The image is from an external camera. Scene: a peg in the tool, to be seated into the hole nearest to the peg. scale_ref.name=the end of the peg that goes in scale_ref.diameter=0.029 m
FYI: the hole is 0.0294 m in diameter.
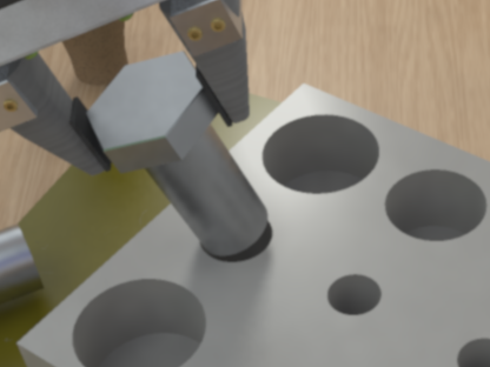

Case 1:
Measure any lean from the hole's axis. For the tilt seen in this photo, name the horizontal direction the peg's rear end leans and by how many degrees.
Left, 18.7°
